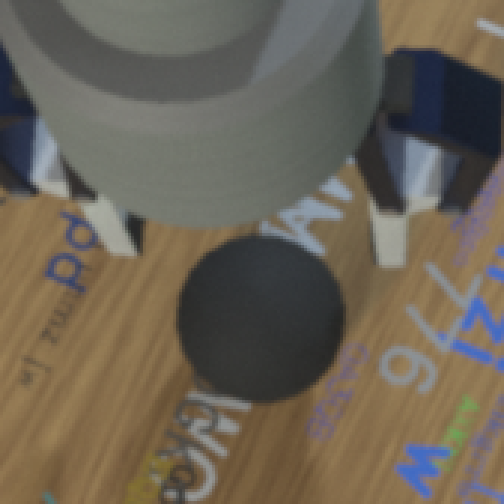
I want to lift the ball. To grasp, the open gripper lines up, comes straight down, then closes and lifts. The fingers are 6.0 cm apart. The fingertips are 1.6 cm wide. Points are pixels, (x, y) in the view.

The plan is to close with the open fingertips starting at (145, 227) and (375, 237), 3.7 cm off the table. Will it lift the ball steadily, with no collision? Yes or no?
No
